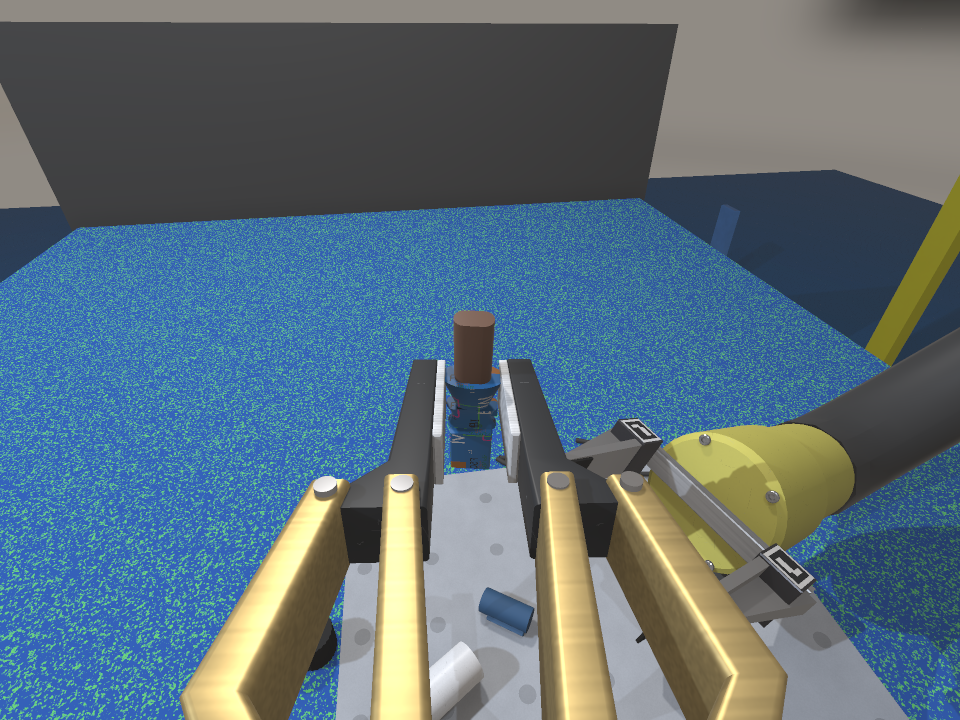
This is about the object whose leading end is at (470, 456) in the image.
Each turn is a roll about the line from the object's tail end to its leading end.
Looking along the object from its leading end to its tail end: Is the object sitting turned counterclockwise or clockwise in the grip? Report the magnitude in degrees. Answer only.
5° counterclockwise
